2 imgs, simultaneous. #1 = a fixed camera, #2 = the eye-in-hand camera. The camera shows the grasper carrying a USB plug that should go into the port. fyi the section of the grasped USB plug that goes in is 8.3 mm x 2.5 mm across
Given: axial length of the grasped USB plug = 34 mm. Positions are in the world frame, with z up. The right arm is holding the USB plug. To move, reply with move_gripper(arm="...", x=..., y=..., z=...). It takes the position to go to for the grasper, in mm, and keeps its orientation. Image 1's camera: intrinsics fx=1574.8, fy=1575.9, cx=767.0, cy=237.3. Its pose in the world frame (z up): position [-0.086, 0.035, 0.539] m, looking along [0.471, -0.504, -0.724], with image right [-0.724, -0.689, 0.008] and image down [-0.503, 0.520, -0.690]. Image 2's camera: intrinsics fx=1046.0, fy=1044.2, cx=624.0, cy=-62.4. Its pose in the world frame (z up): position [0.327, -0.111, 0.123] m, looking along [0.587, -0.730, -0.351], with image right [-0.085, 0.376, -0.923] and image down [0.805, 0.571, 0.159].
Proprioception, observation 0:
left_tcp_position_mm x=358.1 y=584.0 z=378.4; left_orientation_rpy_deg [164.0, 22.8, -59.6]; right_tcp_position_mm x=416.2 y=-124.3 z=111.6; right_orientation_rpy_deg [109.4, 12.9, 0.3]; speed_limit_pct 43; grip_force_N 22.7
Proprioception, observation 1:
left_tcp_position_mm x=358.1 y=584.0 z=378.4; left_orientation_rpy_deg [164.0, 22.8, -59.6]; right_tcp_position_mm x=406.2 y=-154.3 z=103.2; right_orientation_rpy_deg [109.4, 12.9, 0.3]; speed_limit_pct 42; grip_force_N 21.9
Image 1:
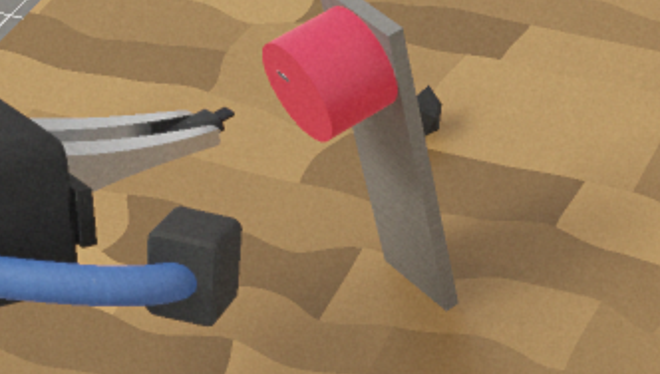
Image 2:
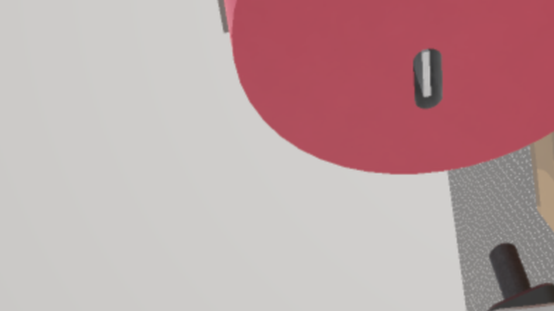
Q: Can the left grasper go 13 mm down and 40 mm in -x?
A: move_gripper(arm="left", x=318.1, y=584.0, z=365.4)
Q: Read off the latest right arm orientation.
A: [109.4, 12.9, 0.3]
